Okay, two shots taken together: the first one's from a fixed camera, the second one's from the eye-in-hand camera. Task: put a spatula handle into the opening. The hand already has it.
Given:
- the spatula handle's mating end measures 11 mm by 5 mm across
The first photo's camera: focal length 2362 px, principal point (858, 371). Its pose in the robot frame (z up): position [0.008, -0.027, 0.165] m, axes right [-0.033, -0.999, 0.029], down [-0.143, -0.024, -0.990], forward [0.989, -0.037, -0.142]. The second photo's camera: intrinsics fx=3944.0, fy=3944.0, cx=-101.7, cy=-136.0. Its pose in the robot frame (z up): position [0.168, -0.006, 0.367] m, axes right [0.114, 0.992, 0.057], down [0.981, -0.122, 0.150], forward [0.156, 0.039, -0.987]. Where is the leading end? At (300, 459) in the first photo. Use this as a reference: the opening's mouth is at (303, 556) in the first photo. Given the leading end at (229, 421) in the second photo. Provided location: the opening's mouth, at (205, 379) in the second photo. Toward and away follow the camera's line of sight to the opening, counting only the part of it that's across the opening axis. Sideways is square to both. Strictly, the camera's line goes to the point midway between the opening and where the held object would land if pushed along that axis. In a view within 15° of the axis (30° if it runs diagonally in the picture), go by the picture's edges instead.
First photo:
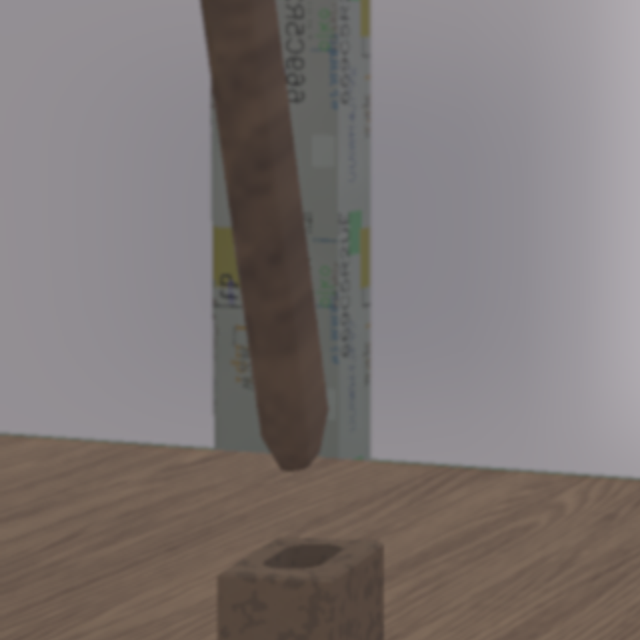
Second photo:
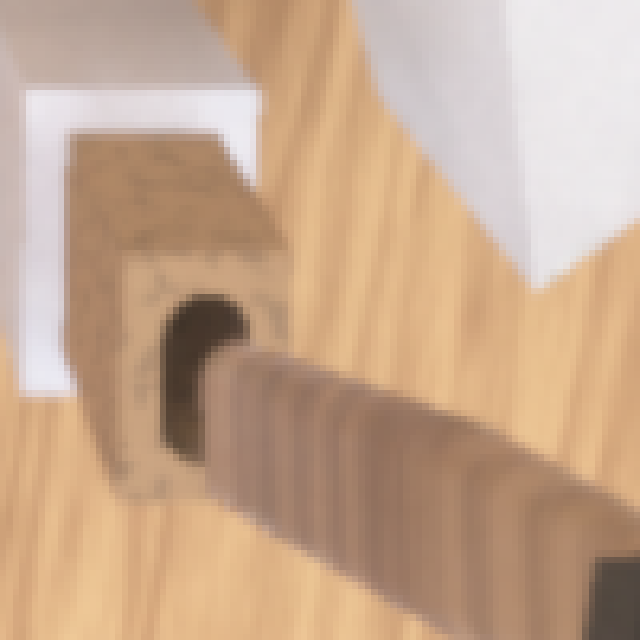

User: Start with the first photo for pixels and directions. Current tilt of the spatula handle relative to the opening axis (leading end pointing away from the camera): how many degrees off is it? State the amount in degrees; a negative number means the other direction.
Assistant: 10

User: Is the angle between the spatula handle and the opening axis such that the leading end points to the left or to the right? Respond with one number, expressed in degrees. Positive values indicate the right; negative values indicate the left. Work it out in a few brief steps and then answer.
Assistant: Leading end at (300, 459)
30 mm back along its center line: (261, 172)
If it were straight, that would be at (298, 163)
The difference has a component of 36.9 px to the left
At about 10.45 px/mm, that's 36.9 / 10.45 = 3.5 mm
Its rear end leans asin(3.5 / 30) = 7° that way, so its leading end points to the right
Final answer: 7

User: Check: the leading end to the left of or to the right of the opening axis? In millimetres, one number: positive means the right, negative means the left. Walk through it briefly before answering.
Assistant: Leading end at (300, 459), opening at (303, 556)
Gap along the axis ≈ 10.0 mm
Pushed straight in, it lands at (300, 556)
Its miss has a component of 2.7 px to the left
Scale that way ≈ 10.06 px/mm
Offset = 2.7 / 10.06 = 0.3 mm
Final answer: -0.3
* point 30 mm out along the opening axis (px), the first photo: (302, 263)
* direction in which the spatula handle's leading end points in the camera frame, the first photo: [0.05, 0.94, 0.33]
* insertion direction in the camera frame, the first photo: [-0.03, 0.99, 0.14]
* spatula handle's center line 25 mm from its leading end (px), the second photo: (314, 460)
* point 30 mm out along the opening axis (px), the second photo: (272, 518)
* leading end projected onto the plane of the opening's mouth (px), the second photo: (209, 378)

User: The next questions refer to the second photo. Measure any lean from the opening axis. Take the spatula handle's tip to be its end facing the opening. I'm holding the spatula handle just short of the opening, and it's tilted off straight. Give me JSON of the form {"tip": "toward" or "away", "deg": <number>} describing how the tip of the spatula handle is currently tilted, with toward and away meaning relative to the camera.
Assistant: {"tip": "away", "deg": 9}

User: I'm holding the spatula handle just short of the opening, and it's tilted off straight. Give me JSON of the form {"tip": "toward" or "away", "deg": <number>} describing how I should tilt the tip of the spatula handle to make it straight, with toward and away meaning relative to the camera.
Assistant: {"tip": "toward", "deg": 9}
